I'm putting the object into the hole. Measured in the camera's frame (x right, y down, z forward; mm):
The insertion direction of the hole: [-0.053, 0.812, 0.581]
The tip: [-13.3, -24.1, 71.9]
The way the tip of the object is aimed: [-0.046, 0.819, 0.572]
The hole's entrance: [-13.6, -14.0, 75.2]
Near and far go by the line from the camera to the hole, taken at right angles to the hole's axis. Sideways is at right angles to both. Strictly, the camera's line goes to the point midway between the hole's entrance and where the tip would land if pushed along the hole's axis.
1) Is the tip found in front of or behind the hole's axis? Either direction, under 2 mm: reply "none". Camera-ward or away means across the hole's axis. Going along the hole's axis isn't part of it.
Behind
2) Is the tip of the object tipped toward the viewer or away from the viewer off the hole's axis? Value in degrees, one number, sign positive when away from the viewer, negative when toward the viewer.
-0.7
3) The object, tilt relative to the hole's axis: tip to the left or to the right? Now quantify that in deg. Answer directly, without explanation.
Right, 0.3°
